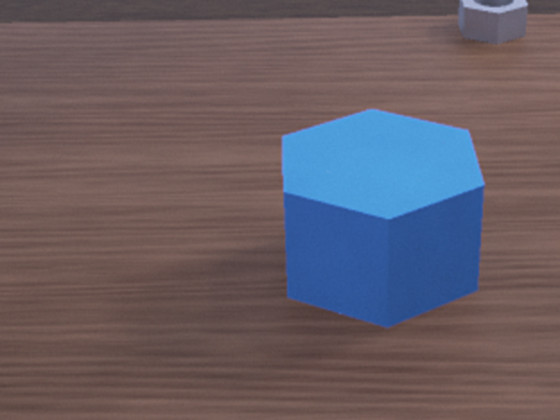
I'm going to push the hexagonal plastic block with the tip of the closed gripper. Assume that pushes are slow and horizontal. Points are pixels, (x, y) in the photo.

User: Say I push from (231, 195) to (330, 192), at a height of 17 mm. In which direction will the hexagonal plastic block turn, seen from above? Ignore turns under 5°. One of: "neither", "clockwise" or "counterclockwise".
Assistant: clockwise
